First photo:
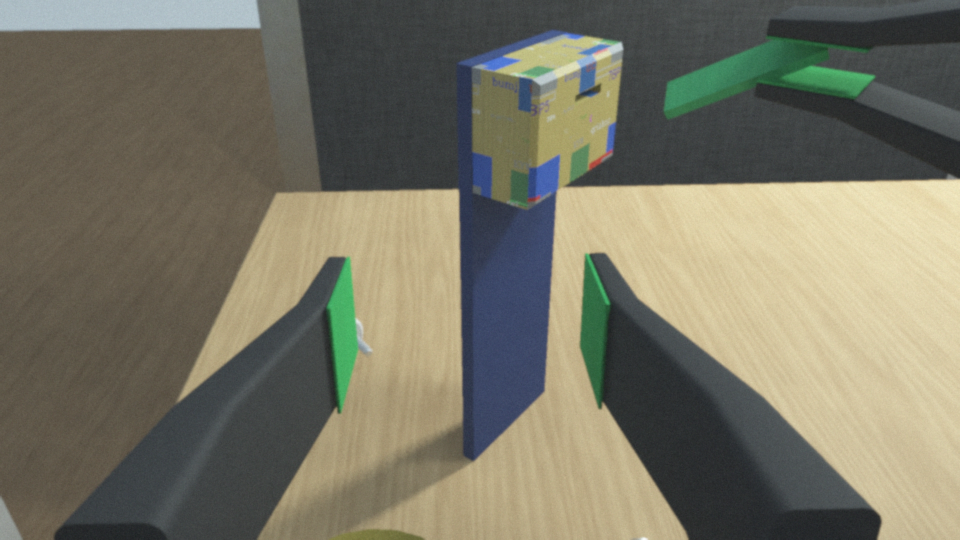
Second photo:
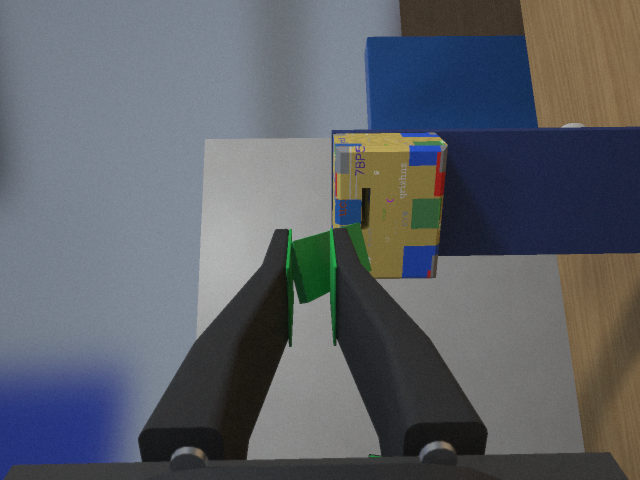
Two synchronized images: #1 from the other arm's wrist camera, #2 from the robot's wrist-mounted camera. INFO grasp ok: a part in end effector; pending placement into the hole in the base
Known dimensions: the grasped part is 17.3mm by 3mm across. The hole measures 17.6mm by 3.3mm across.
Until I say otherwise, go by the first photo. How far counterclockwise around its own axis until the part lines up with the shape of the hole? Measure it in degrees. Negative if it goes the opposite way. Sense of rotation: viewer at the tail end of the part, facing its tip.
-19

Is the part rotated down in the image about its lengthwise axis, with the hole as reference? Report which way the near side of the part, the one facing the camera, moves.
yes

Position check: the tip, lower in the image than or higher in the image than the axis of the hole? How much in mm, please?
2.8 mm higher

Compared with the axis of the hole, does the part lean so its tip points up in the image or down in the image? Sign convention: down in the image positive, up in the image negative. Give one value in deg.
32

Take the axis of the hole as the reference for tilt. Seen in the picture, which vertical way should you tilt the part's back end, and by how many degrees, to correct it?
Down, 32°

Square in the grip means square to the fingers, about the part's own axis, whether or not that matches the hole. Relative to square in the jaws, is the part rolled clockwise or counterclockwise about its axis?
counterclockwise

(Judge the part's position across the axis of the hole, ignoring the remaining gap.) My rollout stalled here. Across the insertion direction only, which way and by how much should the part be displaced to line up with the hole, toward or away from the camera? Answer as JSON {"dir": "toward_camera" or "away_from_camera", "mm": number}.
{"dir": "away_from_camera", "mm": 4.5}
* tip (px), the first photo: (667, 100)
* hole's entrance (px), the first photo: (588, 93)
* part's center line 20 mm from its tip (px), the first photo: (732, 75)
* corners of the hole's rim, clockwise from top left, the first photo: (575, 95), (601, 82), (600, 92), (574, 105)
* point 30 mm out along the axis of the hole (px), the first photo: (672, 111)
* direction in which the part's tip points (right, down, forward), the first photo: [-0.81, 0.24, 0.53]
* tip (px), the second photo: (362, 247)
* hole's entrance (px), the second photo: (365, 209)
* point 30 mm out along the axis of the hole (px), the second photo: (374, 239)
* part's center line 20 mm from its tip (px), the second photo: (337, 257)
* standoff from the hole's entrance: 29.2 mm
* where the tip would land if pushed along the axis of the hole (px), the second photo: (355, 217)
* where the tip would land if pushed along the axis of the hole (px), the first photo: (584, 84)

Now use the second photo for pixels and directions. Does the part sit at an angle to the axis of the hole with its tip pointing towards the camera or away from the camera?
away

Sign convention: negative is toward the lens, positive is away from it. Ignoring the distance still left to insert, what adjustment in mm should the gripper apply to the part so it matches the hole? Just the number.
-2.2

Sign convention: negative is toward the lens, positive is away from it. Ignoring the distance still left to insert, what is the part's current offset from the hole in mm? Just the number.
2.2
